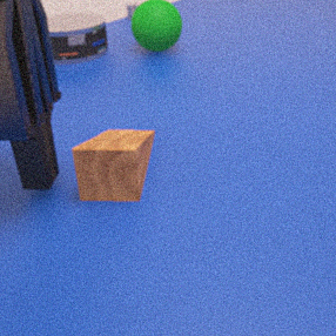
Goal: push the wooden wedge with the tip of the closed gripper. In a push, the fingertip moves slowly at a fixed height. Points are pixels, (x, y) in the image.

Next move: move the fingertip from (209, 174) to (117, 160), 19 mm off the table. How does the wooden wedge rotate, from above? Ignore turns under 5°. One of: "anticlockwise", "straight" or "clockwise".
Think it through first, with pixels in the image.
In the image, it goes mostly left.
The center of mass is at (117, 156). Projected to the push's height, it's at (116, 146).
The push's line passes below the center of mass.
Pushing left, below the center of mass, turns it clockwise.
Answer: clockwise
